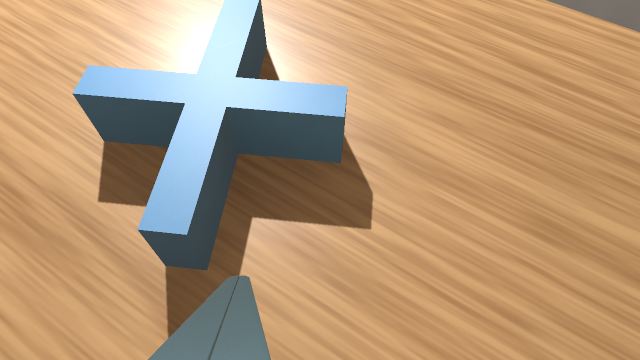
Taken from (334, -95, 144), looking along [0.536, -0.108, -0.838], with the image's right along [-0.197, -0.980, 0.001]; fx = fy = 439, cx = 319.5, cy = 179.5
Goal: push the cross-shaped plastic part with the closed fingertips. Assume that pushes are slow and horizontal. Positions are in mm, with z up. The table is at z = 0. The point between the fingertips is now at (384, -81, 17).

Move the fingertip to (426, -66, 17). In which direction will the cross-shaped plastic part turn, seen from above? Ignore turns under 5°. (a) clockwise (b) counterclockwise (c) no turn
a
